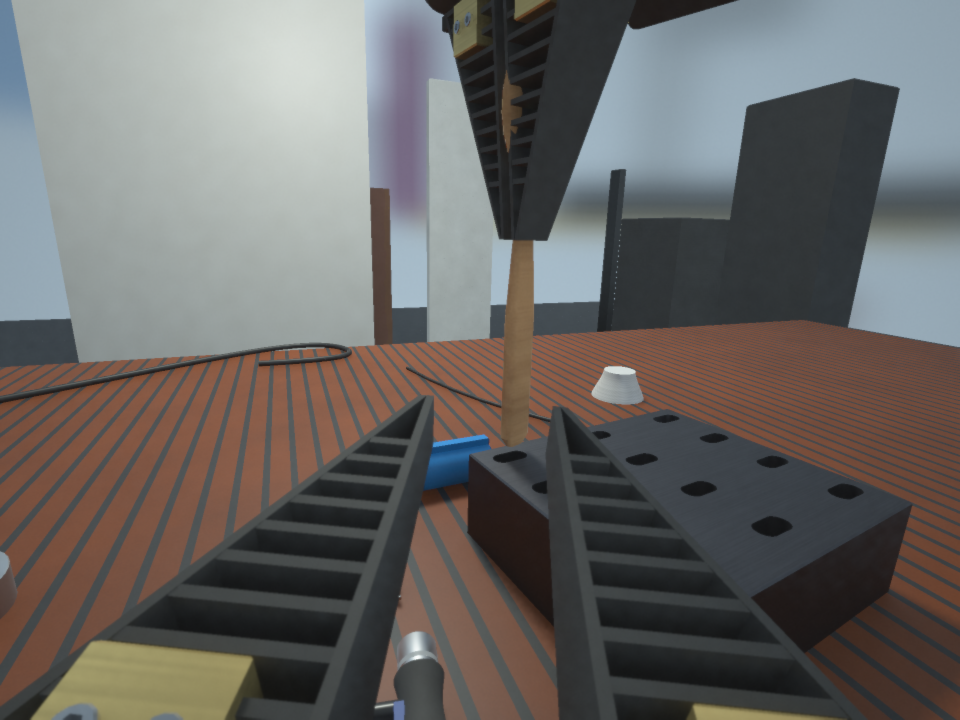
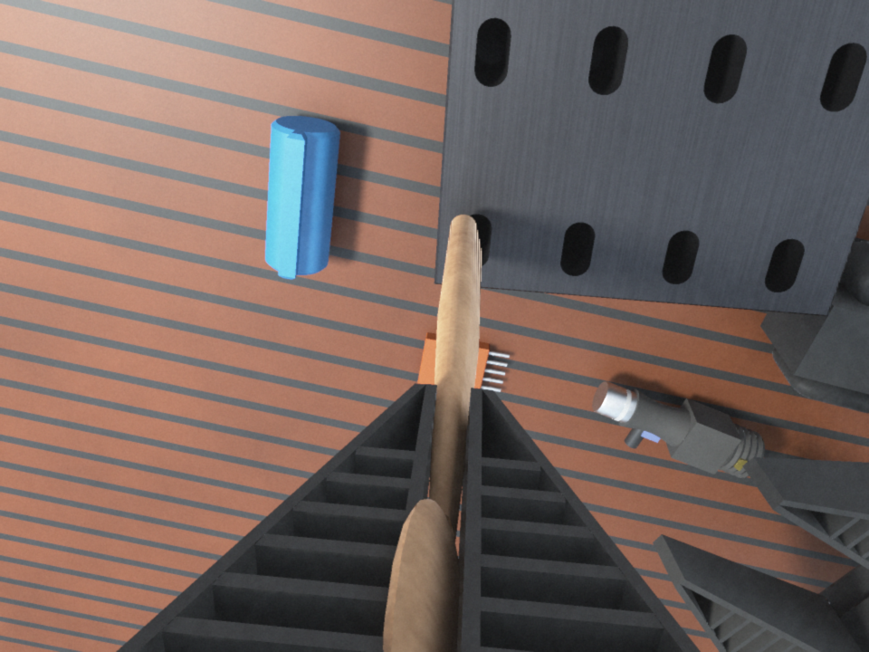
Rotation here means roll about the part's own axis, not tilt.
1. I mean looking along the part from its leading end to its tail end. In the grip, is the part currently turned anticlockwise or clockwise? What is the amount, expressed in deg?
15.5 degrees clockwise
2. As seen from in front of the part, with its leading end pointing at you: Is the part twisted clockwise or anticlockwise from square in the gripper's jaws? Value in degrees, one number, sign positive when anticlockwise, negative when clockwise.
-15.5
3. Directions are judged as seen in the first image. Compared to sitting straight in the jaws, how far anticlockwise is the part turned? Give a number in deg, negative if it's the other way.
+15.5
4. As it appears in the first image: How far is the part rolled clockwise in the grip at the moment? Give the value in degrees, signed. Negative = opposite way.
-15.5
